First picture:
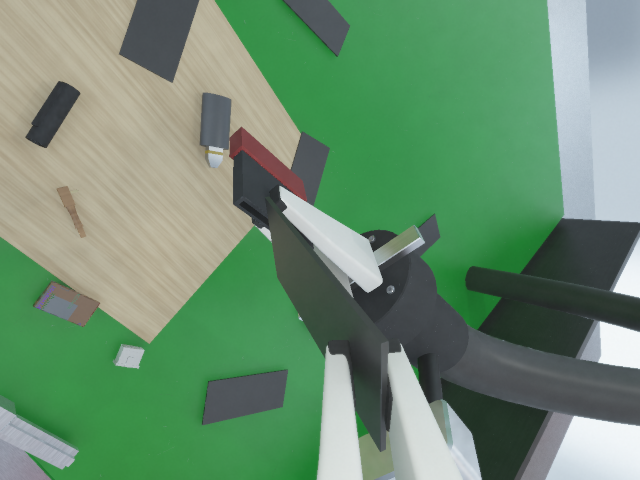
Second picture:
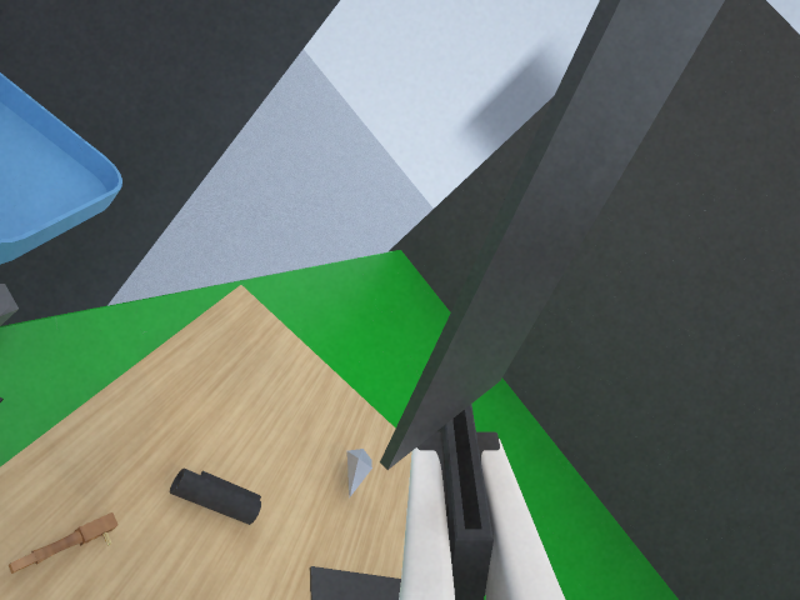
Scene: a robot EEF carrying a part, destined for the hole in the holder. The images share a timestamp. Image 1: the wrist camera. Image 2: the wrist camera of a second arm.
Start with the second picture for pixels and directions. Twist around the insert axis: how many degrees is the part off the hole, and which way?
39°, clockwise
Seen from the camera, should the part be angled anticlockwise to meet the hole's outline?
Yes
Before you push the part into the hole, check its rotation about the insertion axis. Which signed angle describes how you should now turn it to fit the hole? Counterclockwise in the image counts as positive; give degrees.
+39°
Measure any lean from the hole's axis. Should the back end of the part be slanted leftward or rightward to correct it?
It should be slanted leftward.
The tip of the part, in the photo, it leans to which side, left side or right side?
left
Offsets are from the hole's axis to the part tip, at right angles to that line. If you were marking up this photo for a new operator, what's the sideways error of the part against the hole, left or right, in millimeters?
Left, 2.8 mm
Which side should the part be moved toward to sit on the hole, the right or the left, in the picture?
right
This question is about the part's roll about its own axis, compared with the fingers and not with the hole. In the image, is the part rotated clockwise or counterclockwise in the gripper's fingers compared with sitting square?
counterclockwise
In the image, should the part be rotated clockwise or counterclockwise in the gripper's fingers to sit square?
clockwise
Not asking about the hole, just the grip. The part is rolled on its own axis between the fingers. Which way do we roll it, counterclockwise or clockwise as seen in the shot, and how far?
Clockwise, 3°
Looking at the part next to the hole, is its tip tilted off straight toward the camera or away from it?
Its tip is tilted off toward the camera.
